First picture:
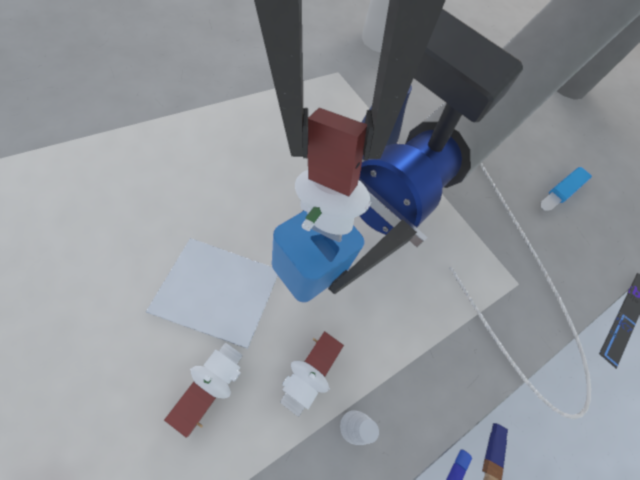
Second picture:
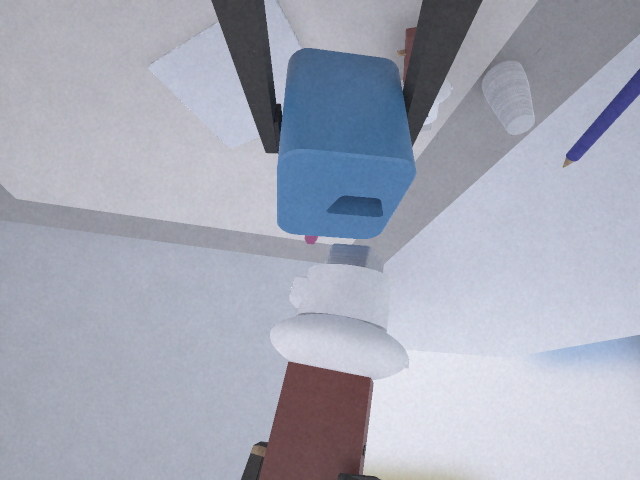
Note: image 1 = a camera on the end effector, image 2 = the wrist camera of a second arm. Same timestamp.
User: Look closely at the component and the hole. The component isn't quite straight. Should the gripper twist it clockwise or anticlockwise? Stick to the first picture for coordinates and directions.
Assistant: clockwise
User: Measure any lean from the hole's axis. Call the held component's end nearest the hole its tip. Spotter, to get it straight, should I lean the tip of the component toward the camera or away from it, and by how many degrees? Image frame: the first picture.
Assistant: Away from the camera, 6°
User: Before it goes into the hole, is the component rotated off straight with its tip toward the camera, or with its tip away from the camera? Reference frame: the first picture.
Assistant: It's rotated with its tip toward the camera.
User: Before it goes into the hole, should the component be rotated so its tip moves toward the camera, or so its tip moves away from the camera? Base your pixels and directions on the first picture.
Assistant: It should be rotated so its tip moves away from the camera.
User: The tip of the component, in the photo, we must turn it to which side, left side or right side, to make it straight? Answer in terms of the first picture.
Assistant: left
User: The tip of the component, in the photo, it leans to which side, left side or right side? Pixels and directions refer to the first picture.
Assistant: right
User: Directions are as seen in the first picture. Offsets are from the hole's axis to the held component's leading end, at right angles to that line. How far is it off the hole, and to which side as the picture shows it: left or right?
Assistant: 2 mm to the left
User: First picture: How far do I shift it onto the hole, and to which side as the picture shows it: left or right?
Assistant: 2 mm to the right
